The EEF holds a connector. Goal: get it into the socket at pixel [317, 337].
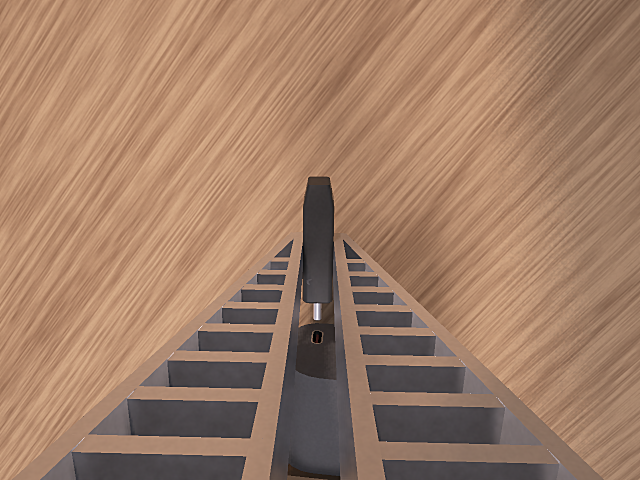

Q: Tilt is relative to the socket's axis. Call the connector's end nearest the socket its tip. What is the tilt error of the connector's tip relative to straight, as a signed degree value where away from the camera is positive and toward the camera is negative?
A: +3°

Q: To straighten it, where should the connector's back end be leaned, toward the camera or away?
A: It should be leaned away from the camera.

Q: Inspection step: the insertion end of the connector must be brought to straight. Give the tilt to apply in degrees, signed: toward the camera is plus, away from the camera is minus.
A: 3°

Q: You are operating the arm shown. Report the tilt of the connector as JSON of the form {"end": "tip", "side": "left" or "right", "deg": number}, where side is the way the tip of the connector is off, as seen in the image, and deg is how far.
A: {"end": "tip", "side": "right", "deg": 4}

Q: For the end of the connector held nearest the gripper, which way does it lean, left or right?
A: left

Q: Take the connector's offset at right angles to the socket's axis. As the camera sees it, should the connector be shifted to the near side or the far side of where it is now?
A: the far side
